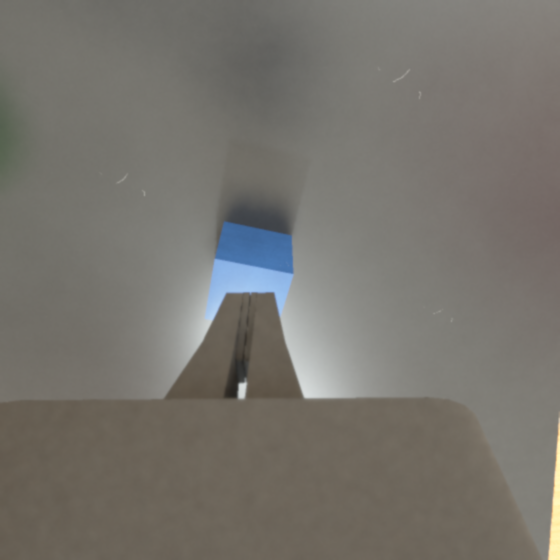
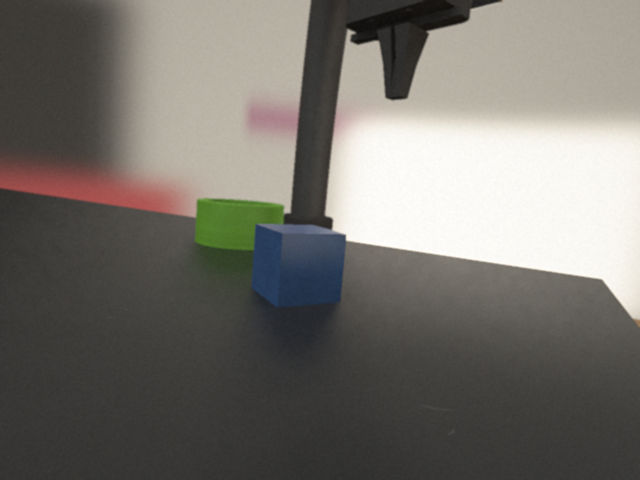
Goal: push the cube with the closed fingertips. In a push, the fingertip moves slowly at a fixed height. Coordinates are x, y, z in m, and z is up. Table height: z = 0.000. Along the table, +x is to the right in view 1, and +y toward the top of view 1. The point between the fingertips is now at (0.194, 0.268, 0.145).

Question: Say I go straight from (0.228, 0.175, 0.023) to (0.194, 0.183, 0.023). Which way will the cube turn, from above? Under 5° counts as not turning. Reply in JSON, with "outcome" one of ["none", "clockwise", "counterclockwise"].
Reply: {"outcome": "clockwise"}
